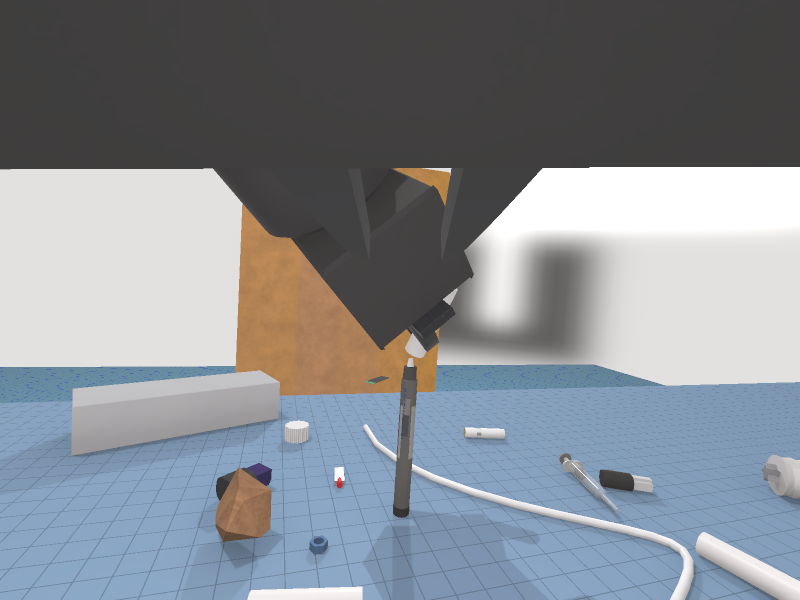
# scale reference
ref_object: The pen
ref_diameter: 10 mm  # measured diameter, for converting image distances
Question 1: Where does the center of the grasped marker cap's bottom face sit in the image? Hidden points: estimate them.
[414, 352]
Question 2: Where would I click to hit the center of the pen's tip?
[410, 358]
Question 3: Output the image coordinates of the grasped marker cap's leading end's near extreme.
[413, 356]
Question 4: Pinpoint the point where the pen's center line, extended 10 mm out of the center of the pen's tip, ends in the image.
[411, 344]
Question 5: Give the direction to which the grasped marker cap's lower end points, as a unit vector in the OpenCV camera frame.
[-0.41, 0.87, 0.28]
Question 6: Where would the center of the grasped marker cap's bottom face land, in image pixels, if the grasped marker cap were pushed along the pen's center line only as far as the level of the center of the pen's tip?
[413, 357]
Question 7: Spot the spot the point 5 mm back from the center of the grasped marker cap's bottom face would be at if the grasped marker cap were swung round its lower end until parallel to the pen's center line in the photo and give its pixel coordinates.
[414, 345]
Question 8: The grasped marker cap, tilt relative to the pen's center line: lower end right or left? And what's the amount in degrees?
Left, 21°
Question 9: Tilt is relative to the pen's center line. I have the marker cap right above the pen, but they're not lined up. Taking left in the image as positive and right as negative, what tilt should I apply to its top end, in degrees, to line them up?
21°
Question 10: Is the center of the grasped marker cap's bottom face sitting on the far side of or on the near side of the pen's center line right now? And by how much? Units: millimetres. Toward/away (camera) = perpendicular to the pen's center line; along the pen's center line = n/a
Unclear from this view: probably between 1 mm to the near side and 14 mm to the far side. I'd look again from closer, or from another side.
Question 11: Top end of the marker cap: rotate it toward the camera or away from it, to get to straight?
Away
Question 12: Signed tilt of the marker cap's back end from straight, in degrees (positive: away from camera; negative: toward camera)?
-14°
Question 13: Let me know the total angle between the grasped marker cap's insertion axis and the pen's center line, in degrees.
25°
